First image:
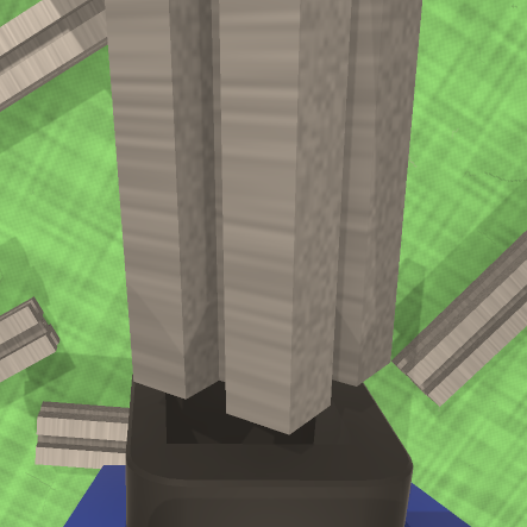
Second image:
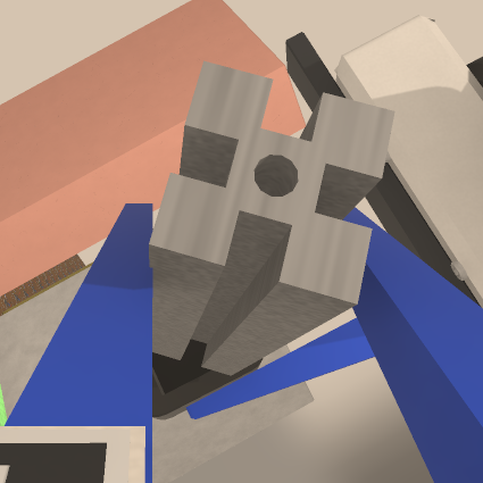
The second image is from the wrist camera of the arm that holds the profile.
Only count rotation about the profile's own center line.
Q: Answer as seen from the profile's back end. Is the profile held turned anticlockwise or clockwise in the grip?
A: clockwise
